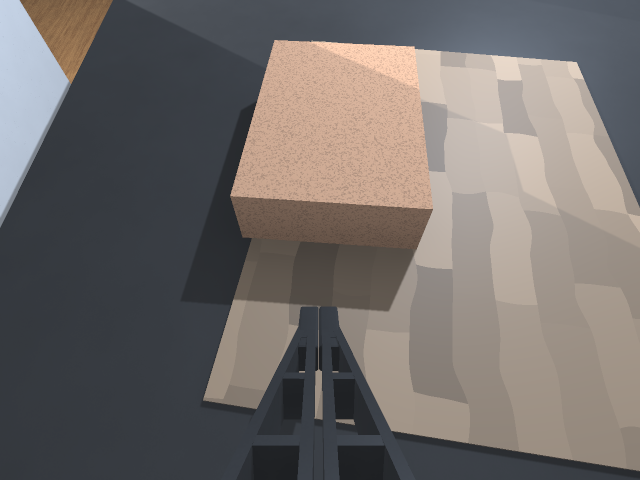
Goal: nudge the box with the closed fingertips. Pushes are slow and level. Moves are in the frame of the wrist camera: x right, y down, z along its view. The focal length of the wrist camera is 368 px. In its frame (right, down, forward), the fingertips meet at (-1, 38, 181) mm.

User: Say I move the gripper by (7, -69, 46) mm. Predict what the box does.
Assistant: It slides along with almost no turn.

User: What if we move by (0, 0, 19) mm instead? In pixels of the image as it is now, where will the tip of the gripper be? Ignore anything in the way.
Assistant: (319, 310)

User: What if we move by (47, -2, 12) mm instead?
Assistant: (408, 309)

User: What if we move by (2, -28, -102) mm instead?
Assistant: (326, 285)

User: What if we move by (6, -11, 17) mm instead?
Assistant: (330, 289)

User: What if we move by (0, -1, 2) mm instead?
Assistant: (318, 313)

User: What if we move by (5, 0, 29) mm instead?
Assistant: (327, 306)

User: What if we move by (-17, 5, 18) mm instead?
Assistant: (288, 318)
